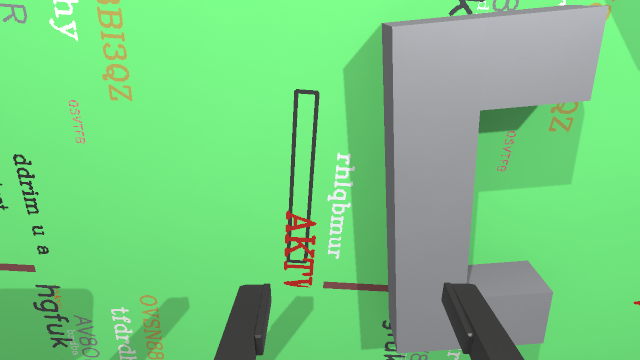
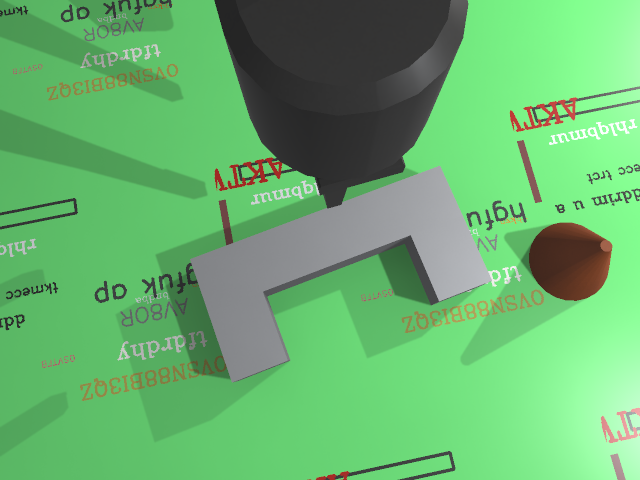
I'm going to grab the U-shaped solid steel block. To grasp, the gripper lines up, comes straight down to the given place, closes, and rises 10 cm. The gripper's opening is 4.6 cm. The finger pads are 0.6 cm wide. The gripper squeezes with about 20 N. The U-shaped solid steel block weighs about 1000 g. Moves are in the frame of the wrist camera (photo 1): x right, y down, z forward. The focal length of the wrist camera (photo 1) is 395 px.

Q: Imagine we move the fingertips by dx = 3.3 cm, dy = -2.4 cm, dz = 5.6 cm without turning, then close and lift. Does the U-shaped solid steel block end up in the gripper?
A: Yes
